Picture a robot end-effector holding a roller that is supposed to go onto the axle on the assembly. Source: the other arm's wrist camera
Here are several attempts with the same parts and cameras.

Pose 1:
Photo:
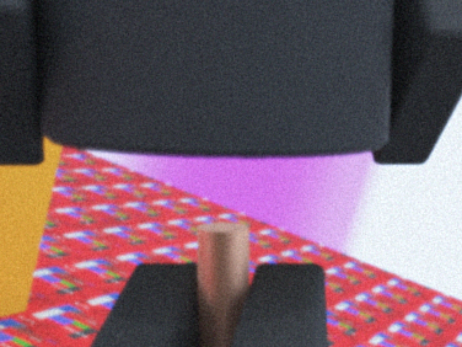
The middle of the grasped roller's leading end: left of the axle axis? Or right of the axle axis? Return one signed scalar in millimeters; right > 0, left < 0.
0

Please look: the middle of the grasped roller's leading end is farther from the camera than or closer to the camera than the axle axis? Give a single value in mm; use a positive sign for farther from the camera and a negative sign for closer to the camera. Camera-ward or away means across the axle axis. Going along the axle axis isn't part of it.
0
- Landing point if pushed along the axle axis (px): (223, 227)

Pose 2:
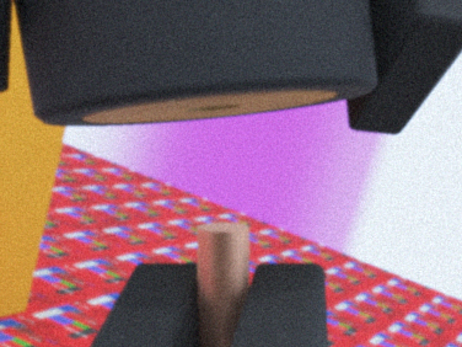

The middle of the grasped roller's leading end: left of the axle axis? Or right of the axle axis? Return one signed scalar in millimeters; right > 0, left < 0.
-1

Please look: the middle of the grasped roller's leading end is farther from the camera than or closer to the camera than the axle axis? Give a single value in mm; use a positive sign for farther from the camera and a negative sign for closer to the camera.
2
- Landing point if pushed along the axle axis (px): (215, 224)

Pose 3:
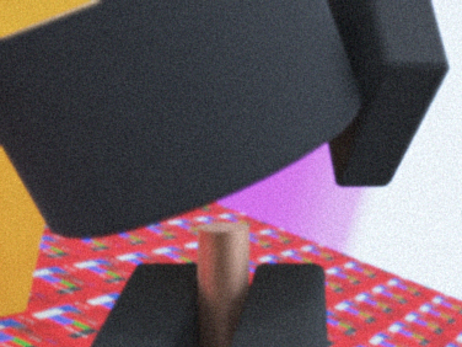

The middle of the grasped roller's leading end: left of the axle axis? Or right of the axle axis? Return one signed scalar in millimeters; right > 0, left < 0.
-2

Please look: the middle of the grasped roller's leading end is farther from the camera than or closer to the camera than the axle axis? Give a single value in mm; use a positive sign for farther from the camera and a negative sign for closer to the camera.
0
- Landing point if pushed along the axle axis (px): (210, 226)

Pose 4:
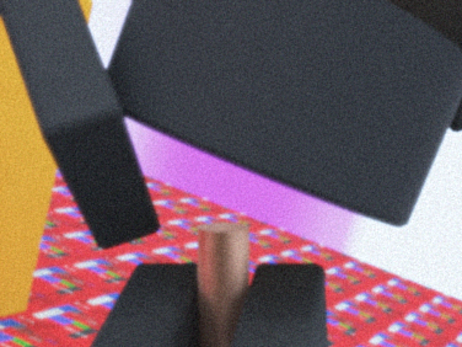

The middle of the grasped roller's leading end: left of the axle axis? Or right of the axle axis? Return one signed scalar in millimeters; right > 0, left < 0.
4

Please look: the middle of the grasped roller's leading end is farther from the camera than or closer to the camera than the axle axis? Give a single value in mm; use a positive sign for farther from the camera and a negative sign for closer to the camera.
1
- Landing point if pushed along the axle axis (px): (257, 225)
